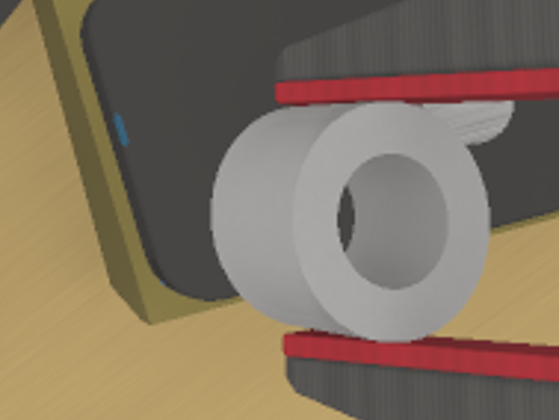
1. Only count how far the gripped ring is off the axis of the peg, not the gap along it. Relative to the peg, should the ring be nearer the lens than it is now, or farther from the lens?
Farther
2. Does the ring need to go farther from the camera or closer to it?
Farther from the camera, by 24.2 mm.
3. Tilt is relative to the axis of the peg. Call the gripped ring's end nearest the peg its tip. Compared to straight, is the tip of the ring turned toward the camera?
Yes
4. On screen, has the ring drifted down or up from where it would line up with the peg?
Down
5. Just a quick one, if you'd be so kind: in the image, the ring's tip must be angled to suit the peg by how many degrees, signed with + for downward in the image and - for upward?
+3.0°
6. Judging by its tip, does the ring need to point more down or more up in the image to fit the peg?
down
